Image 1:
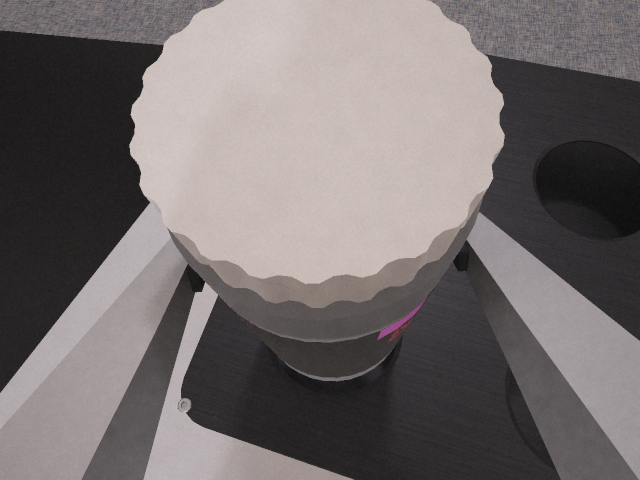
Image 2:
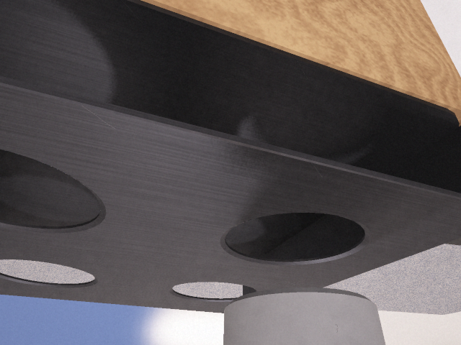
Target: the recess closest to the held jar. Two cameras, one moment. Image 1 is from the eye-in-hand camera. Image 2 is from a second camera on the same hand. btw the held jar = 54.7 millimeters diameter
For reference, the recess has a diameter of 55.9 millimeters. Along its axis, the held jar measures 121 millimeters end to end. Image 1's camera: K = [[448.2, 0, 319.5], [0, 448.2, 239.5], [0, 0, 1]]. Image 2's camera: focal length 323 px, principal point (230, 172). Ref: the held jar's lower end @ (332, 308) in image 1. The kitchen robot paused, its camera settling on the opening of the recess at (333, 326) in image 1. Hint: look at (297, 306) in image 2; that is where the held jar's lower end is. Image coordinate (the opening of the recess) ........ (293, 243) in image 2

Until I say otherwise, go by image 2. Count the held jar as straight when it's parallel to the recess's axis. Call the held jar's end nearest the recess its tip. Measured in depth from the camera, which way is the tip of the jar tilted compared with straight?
Away from the camera

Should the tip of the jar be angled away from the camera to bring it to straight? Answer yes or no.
no
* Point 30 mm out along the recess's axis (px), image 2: (299, 324)
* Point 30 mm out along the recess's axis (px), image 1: (332, 307)
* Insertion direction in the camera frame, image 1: [0.05, 0.42, 0.91]
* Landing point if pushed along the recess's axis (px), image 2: (292, 245)
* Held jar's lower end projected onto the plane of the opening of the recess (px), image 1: (333, 323)

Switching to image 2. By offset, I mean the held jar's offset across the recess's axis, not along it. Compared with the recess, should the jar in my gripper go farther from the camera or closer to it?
It should go closer to the camera.

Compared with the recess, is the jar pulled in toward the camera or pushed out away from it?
Pushed out
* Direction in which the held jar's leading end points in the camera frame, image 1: [0.05, 0.38, 0.93]
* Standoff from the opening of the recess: 23.8 mm
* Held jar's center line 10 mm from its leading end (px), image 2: (300, 336)
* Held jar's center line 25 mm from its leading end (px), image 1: (330, 290)
